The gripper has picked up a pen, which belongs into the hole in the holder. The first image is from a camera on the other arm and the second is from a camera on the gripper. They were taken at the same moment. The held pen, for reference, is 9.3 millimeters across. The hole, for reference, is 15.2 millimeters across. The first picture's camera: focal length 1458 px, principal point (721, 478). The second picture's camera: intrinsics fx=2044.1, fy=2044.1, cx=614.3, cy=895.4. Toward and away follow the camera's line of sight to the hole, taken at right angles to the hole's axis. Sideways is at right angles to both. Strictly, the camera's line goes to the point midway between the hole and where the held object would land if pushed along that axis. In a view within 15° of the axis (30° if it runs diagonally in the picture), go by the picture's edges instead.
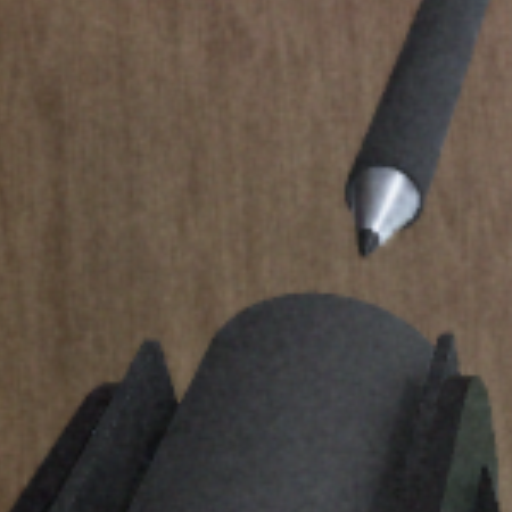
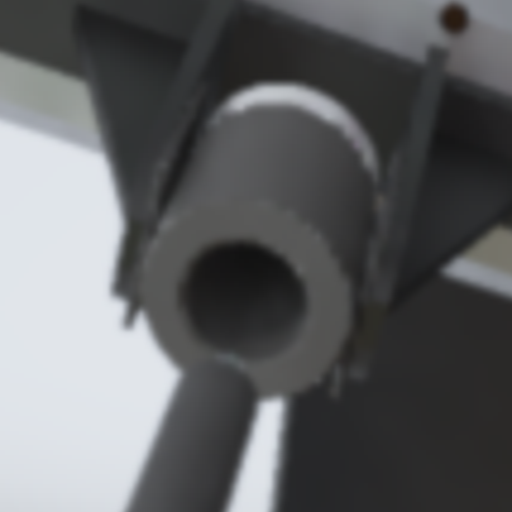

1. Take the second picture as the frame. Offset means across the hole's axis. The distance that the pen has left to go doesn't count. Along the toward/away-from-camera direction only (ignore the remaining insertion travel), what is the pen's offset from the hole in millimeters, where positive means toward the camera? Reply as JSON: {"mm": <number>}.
{"mm": 3}
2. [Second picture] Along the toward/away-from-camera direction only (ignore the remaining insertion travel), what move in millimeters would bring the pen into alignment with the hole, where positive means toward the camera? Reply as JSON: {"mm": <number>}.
{"mm": -3}
